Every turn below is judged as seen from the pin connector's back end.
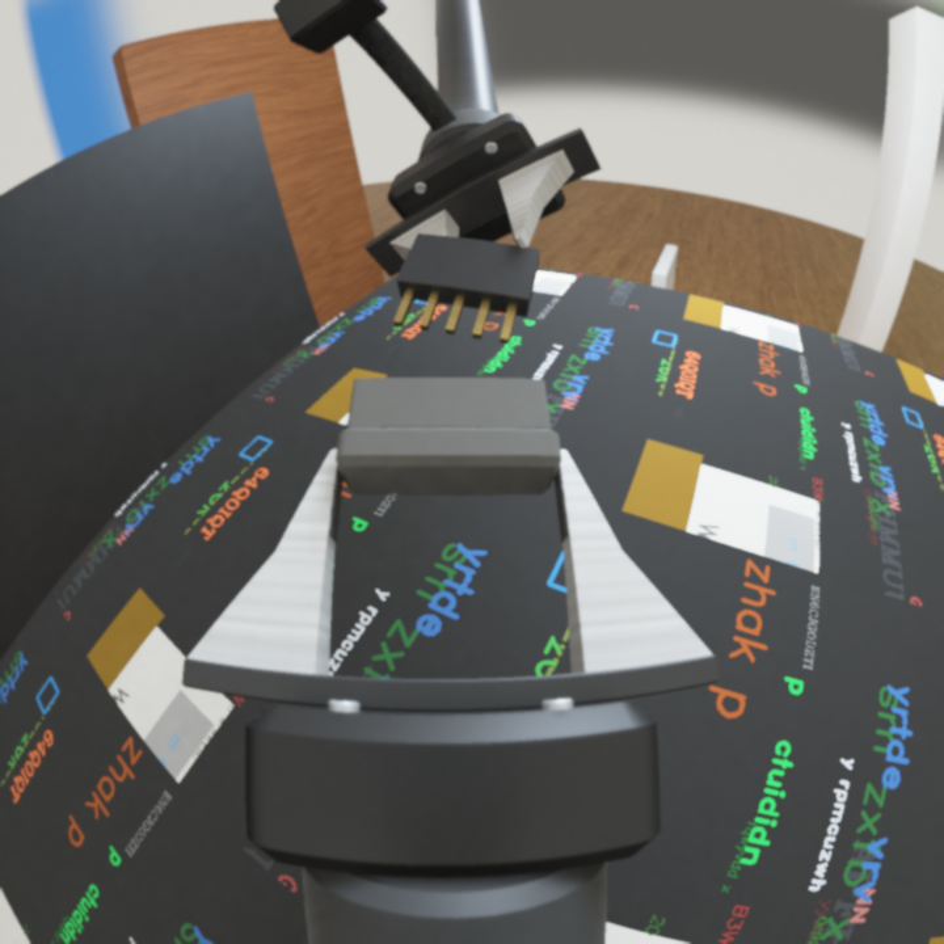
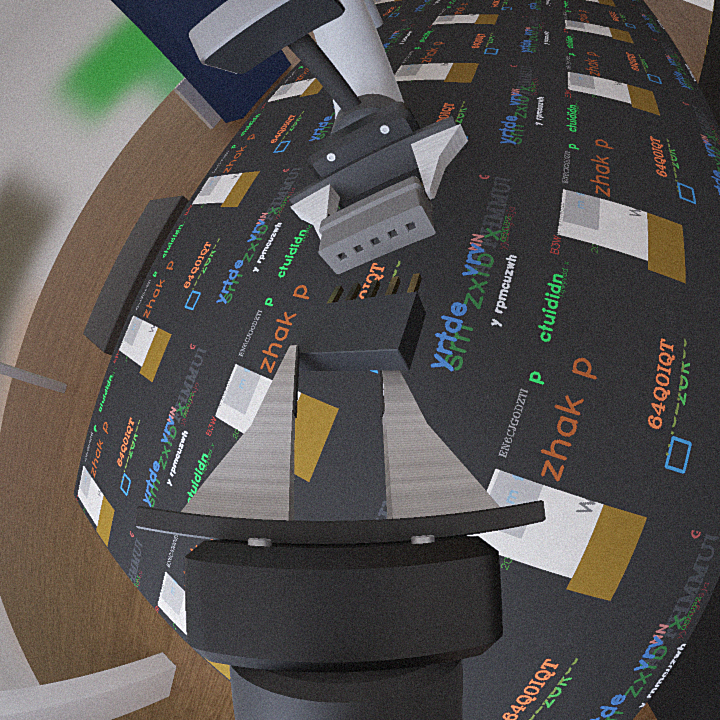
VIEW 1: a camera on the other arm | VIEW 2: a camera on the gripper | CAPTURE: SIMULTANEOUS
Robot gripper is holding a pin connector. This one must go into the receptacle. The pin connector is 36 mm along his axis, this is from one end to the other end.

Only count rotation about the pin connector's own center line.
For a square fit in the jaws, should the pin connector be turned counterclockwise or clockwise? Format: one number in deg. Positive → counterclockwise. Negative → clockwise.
-30
